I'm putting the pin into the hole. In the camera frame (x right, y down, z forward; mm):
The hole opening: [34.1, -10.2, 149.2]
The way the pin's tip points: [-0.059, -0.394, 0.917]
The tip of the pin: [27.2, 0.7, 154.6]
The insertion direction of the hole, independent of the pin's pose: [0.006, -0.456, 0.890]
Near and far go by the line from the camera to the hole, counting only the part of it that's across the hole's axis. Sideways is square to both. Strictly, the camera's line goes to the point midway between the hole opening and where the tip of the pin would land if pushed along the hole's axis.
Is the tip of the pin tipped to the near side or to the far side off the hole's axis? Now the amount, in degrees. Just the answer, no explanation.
Far side, 2°
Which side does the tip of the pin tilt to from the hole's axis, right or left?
Left
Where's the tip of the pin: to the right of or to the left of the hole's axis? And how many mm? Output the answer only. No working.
Left, 11 mm
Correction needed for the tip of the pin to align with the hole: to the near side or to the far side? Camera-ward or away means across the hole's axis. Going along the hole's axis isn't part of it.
Near side
